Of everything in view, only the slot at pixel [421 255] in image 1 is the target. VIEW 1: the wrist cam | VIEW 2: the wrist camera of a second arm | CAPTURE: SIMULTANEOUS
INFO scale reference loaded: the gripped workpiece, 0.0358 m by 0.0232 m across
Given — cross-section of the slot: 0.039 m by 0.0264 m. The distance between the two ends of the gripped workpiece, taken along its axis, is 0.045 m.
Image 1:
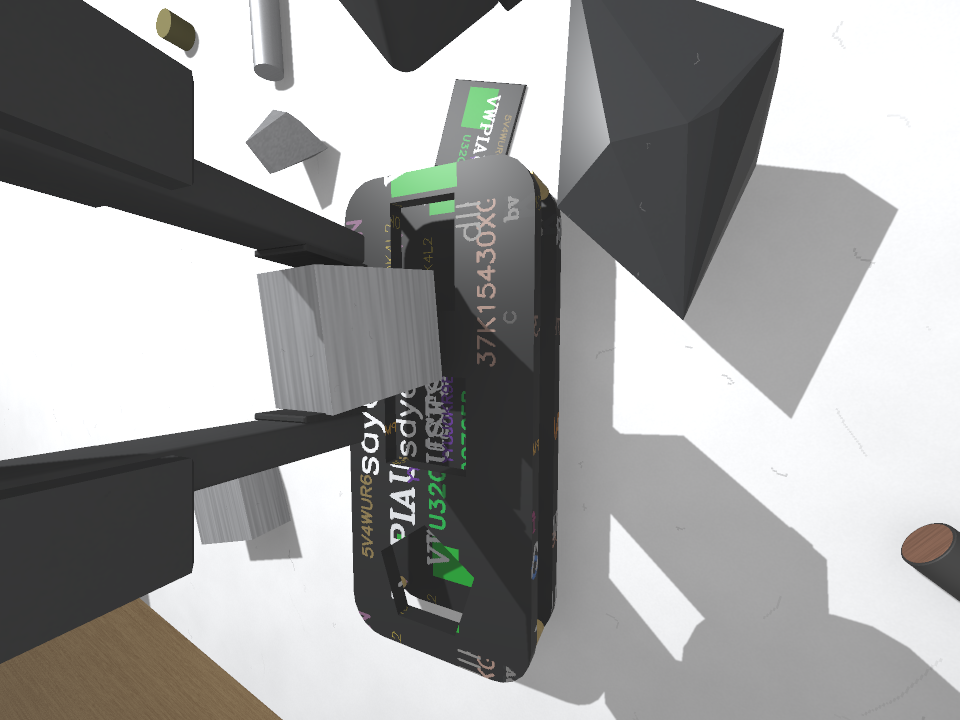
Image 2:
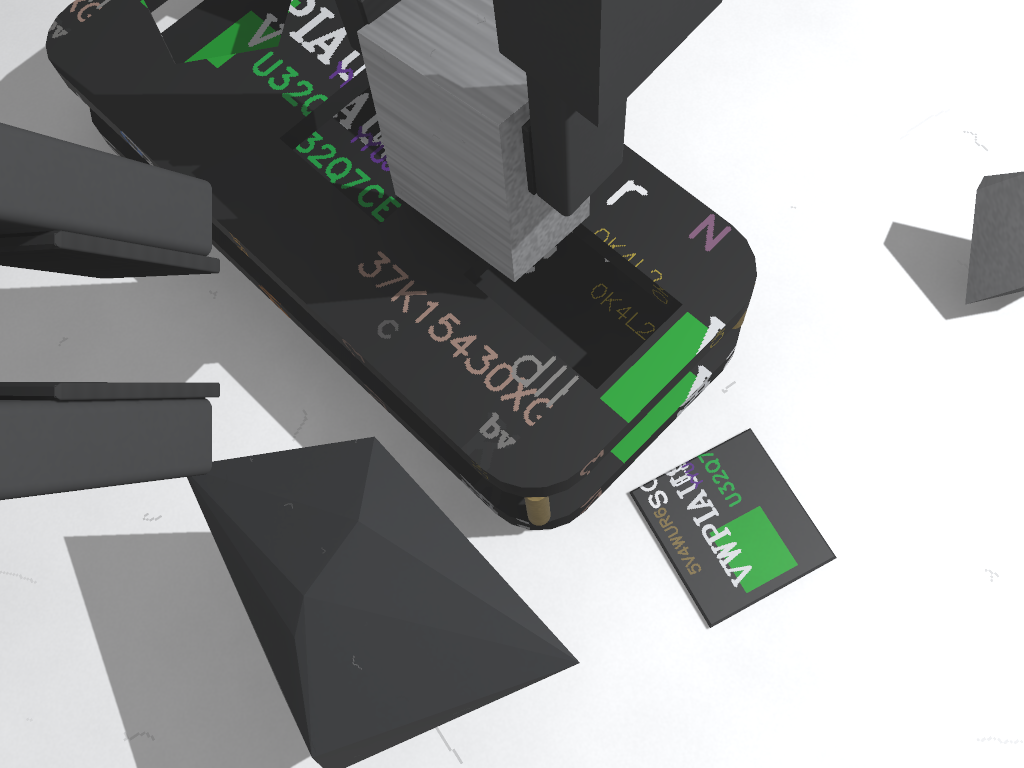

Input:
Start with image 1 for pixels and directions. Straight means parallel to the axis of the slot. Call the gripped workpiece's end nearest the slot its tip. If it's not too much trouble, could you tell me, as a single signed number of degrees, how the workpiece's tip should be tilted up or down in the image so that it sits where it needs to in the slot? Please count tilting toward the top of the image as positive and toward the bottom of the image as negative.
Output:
-6°

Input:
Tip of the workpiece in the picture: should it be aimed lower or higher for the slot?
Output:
lower

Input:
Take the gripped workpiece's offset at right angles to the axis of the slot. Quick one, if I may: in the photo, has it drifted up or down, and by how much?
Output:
Down, 25 mm

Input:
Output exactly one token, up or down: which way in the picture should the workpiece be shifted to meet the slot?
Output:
up

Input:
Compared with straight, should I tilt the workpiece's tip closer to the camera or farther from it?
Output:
Farther from the camera.

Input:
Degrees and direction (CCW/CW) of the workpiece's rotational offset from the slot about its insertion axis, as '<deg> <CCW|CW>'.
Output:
2 CCW
